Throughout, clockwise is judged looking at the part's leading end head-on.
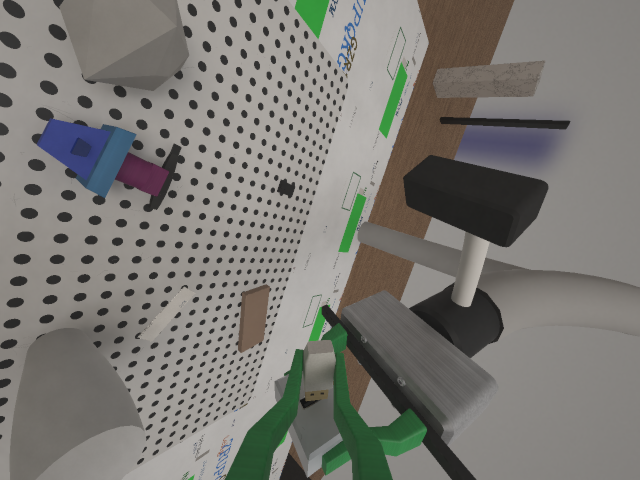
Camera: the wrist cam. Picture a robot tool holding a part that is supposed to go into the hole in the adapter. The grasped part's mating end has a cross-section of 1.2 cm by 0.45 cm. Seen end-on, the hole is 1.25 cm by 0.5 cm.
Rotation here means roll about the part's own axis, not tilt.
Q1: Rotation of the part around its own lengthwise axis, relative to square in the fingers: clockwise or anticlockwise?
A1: Clockwise
